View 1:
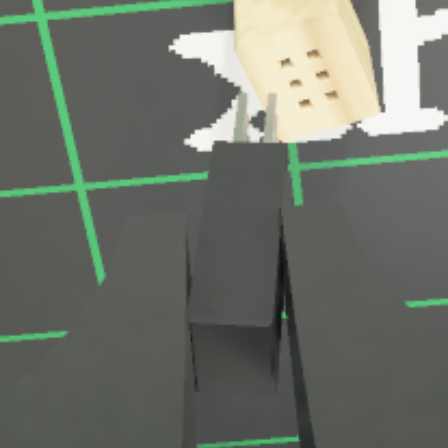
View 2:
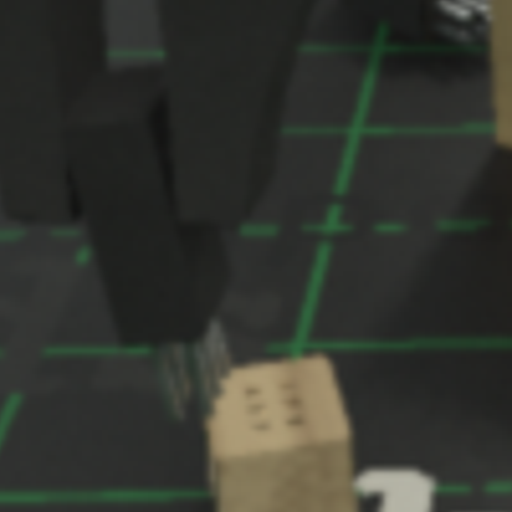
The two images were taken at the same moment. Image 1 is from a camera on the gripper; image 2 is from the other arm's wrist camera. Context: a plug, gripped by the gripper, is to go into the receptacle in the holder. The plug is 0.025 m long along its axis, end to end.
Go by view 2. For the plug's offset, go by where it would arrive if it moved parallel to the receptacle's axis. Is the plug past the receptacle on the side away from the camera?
No

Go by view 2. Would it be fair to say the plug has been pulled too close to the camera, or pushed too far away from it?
pulled

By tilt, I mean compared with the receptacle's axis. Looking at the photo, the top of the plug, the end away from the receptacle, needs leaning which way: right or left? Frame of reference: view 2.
right

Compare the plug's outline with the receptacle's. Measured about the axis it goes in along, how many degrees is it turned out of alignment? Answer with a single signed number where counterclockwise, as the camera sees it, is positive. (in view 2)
-19 degrees

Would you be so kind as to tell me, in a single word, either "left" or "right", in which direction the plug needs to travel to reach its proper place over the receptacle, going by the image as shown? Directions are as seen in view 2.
right

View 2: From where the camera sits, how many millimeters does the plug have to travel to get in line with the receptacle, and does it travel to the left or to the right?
5.0 mm, to the right
